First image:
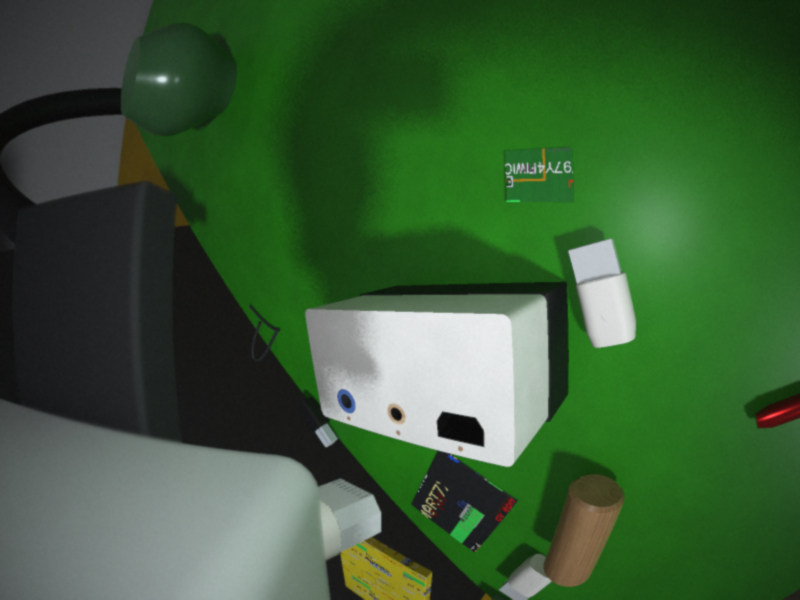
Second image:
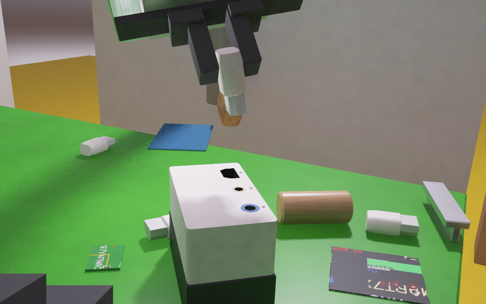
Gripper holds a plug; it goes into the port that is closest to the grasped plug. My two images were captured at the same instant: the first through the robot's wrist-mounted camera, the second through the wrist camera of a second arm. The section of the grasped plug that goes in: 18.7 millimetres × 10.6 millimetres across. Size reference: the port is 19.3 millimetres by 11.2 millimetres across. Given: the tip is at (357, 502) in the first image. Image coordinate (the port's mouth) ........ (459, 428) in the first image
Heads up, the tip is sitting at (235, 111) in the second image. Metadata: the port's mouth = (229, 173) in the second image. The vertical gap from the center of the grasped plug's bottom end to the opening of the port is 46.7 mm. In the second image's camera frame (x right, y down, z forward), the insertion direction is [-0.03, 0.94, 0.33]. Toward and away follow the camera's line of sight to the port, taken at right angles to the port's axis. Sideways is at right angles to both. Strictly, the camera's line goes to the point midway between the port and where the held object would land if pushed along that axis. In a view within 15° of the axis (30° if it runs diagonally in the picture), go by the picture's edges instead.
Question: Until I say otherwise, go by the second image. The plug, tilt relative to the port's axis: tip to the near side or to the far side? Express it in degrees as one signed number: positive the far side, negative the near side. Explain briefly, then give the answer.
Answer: If it were straight, the plug would be seen about 76° from end-on
It's seen about 70° from end-on
Its tail end leans 76 - 70 = 6° to the near side, so its tip points to the far side
Answer: 6
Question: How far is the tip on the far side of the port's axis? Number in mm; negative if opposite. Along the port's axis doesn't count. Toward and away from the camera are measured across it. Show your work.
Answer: The second image: tip at (235, 111), port at (229, 173)
The first image: tip at (357, 502), port at (459, 428)
Let g be the gap along the axis, d the offset away from the second image's camera, and s the offset to the right in the second image
s ≈ 3.4 mm
In the second image it looks 42.0 mm out along the axis: 0.93 g + 0.37 d = 42.0
In the first image it looks -1.4 mm across the axis (down is positive): 0.85 d + 0.52 s = -1.4
Solving: g = 46.6 mm, d = -3.7 mm
Answer: -3.7
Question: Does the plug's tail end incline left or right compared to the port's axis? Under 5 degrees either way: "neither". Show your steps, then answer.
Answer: Tip at (235, 111)
30 mm back along its center line: (229, 68)
If it were straight, that would be at (237, 66)
The difference has a component of 7.3 px left
At about 1.53 px/mm, that's 7.3 / 1.53 = 4.8 mm
Its tail end leans asin(4.8 / 30) = 9° that way, so its tip points right
Answer: Left
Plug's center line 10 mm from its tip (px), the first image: (328, 514)
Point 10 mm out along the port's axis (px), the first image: (444, 441)
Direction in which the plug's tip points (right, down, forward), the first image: [0.68, 0.00, 0.73]
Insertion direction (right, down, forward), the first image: [0.62, -0.18, 0.76]
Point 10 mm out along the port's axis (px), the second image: (229, 160)
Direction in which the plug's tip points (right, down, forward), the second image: [0.13, 0.90, 0.42]
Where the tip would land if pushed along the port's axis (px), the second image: (234, 175)
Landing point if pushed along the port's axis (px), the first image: (449, 432)
